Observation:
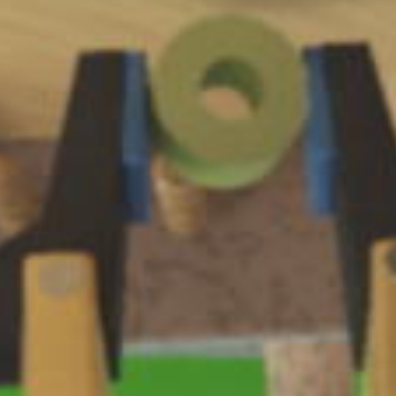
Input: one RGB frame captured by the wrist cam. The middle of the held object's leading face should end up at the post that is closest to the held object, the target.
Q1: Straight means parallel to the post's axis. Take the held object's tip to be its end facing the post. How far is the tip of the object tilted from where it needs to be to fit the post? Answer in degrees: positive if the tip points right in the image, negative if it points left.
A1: -8°
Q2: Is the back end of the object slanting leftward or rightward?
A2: It slants rightward.
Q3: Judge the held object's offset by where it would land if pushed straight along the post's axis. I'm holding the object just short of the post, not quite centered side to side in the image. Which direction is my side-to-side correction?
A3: Leftward.
